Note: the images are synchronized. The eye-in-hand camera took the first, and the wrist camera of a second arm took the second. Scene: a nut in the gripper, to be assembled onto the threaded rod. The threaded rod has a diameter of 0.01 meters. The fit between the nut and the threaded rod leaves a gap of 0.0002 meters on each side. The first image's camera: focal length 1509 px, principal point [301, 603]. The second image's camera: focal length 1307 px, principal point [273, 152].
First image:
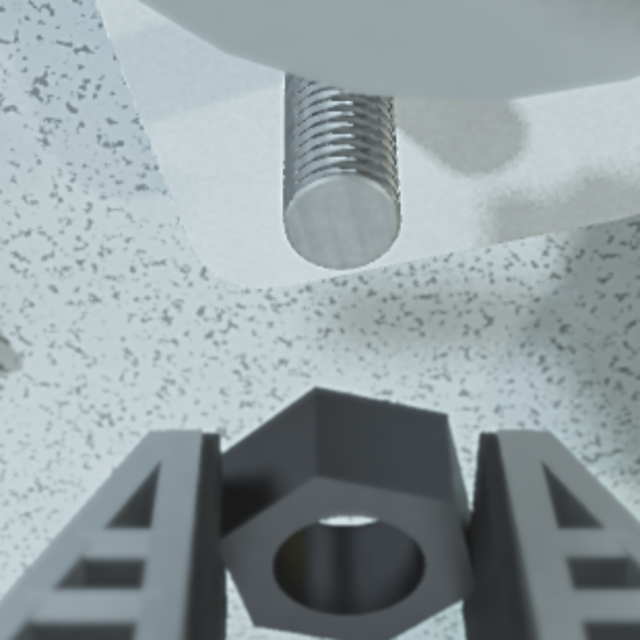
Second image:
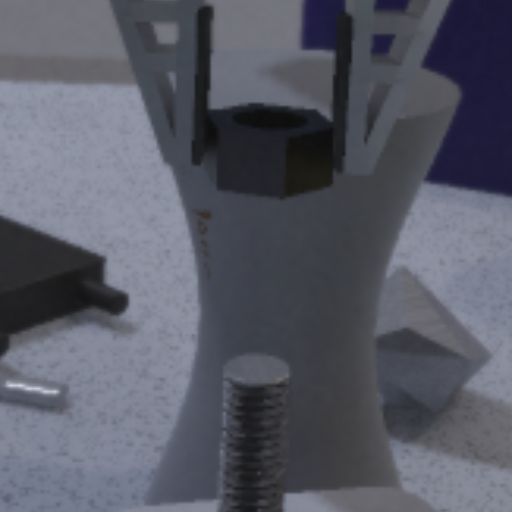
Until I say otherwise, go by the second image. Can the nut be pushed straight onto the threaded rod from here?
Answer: Yes. It's lined up and straight, so guide it straight on.
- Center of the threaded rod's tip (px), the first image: [342, 225]
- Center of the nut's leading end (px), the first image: [346, 476]
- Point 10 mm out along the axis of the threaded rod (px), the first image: [344, 305]
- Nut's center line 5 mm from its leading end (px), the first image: [348, 529]
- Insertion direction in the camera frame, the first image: [0.00, -0.78, 0.63]
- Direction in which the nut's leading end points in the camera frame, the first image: [0.00, -0.78, 0.63]
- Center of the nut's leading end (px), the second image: [266, 179]
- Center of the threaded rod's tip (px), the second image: [257, 367]
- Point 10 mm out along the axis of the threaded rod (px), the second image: [261, 303]
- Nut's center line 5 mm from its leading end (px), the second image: [268, 144]
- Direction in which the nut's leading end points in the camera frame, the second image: [-0.05, 0.96, 0.28]
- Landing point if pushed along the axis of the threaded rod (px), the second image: [257, 367]
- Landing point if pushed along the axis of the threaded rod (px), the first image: [340, 225]
